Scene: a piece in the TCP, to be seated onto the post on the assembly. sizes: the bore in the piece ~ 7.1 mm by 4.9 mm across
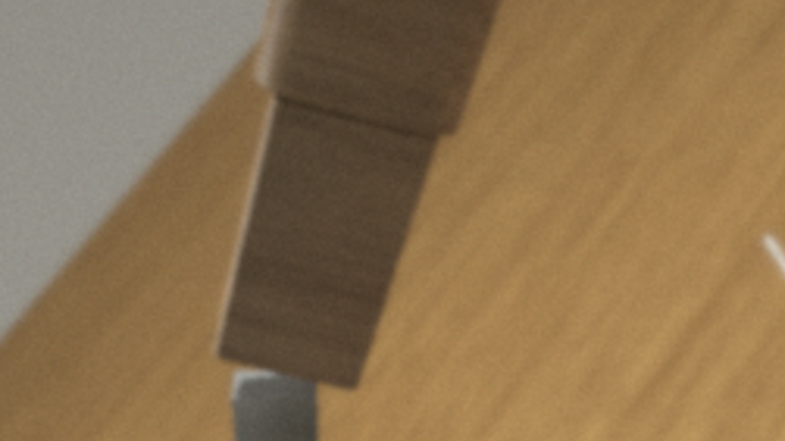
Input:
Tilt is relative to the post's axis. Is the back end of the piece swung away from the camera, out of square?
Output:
No
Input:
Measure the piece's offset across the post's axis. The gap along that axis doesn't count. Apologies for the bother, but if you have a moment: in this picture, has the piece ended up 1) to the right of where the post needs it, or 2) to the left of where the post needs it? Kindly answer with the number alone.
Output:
1
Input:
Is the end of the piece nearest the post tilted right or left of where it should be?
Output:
left
